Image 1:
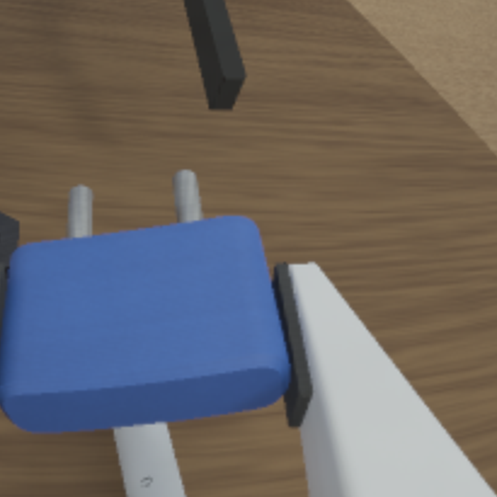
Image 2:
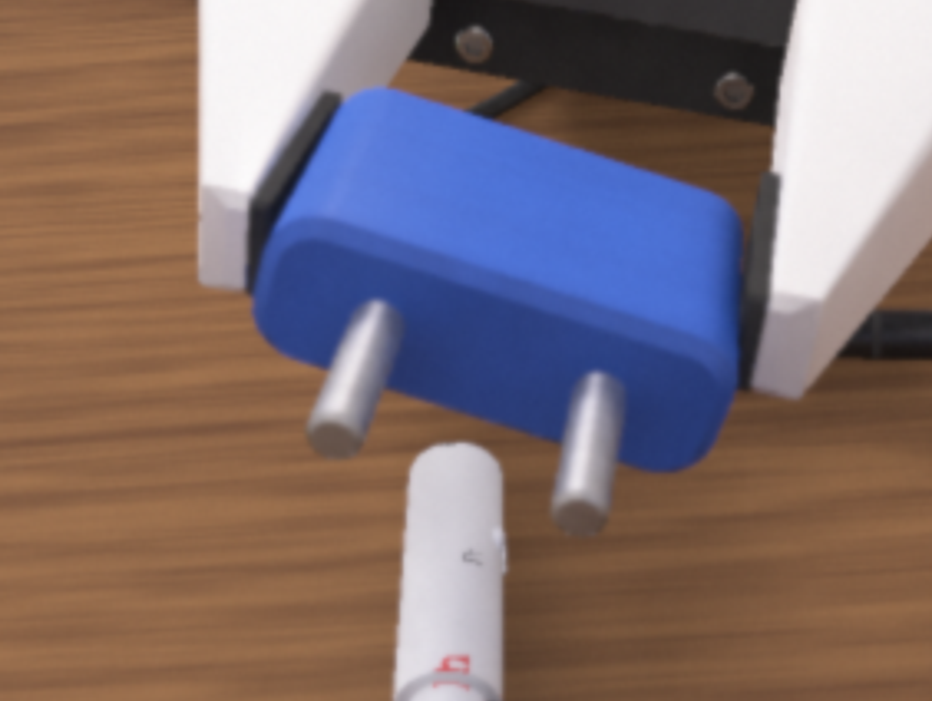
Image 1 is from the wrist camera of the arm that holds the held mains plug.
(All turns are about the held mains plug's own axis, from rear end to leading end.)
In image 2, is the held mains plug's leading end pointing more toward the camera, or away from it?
Toward
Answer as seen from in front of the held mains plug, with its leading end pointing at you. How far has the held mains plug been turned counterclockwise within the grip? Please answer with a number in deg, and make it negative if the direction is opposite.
-10
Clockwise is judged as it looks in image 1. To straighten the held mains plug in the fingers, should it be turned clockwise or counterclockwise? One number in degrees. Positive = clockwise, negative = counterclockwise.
10
